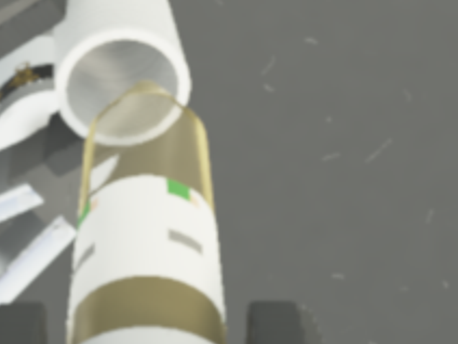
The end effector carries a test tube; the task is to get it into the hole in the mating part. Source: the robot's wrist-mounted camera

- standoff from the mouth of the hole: 0.5 mm
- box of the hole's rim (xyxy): [65, 38, 179, 138]
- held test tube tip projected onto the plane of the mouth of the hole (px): (145, 90)
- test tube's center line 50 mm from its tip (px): (146, 233)
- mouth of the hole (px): (122, 89)
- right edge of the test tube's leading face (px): (159, 89)
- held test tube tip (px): (145, 91)

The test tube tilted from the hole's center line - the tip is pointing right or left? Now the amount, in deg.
right, 6 deg
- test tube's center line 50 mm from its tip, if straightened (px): (175, 233)
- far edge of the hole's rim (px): (132, 136)
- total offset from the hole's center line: 5.1 mm
